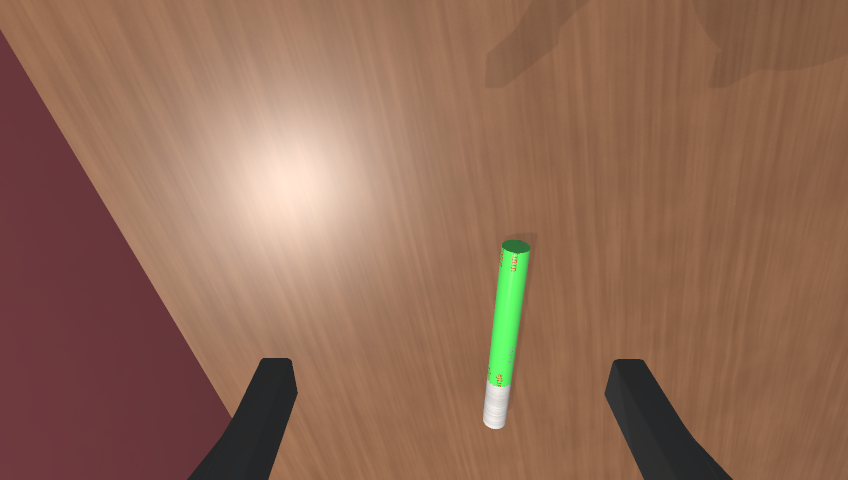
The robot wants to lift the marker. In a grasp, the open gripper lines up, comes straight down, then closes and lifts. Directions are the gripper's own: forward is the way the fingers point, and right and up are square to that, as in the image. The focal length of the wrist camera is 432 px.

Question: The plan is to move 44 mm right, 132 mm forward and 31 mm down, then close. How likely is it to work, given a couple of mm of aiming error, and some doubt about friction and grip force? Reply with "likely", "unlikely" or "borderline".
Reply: borderline

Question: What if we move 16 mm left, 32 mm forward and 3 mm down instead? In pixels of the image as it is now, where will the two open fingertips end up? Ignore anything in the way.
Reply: [275, 310] and [519, 311]

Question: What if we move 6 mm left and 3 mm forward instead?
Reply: [276, 368] and [582, 369]

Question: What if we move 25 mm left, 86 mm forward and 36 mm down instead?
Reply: [301, 296] and [470, 296]

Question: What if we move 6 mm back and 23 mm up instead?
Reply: [272, 319] and [639, 320]

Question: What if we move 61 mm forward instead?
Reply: [338, 256] and [547, 256]

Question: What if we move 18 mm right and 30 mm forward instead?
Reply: [378, 304] and [629, 305]

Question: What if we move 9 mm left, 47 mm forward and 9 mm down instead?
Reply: [310, 298] and [530, 298]
